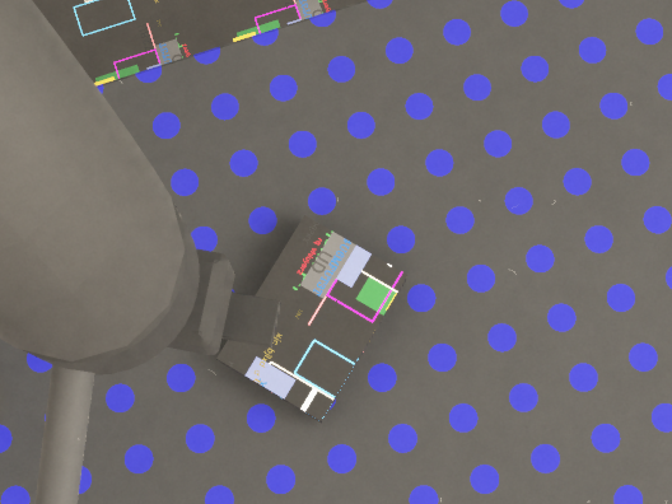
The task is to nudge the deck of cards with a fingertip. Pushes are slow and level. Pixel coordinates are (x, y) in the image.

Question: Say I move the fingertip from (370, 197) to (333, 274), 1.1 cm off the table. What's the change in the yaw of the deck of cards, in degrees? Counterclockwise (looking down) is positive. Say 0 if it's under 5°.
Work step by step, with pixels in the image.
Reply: In the image, it goes mostly down.
The center of mass is at (313, 319).
The push's line passes through the center of mass.
Pushing down, through the center of mass, slides it with almost no turn.
Answer: 0
